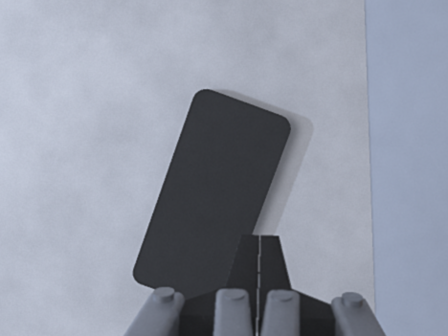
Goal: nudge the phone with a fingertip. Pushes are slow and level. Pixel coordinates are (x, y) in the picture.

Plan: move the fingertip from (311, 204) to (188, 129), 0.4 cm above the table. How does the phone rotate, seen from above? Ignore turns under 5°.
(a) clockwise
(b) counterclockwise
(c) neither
b

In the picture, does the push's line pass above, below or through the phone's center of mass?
Above it

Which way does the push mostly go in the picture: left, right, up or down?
left
